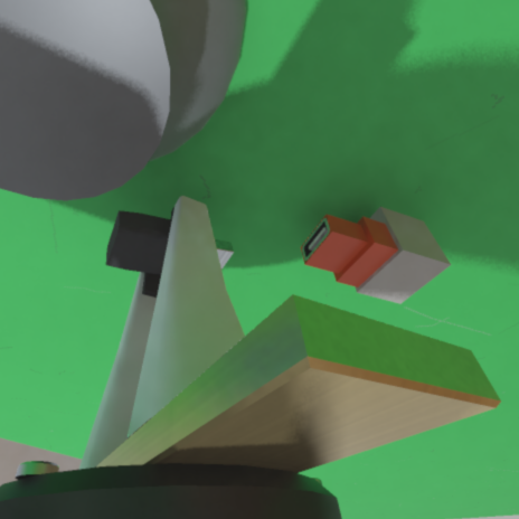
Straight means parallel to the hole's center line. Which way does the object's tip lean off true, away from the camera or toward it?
Away
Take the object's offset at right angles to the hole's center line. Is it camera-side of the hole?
No.
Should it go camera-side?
Yes.
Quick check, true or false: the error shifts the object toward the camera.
False
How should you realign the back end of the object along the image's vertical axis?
Tilt it up
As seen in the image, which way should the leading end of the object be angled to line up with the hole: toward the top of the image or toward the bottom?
bottom
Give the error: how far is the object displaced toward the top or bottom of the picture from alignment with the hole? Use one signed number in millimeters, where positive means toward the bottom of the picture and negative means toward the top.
+14 mm
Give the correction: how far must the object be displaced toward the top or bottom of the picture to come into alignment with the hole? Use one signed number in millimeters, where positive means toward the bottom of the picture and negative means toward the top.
-14 mm
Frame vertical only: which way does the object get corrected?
Toward the top
